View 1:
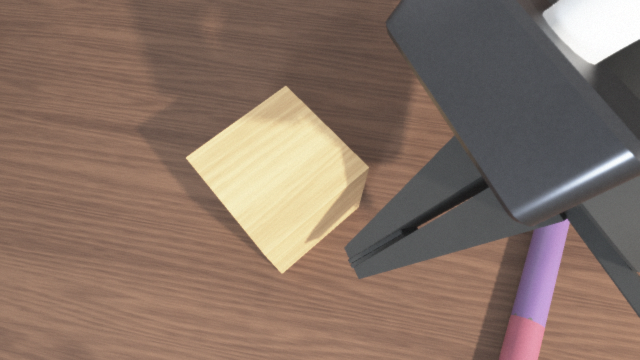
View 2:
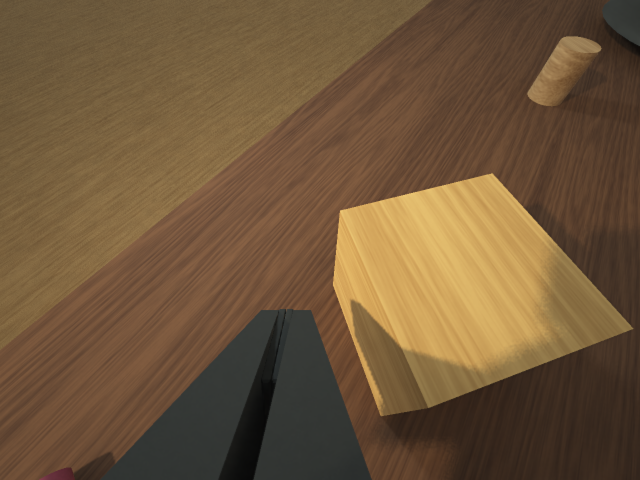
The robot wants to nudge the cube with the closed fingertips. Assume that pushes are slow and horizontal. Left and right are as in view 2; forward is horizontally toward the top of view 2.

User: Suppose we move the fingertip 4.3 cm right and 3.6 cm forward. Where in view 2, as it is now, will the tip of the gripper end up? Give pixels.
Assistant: [404, 236]

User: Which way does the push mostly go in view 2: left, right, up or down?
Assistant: right

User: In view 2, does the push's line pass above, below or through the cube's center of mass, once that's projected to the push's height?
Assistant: Above it

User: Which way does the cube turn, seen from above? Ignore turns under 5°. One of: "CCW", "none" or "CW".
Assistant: CW
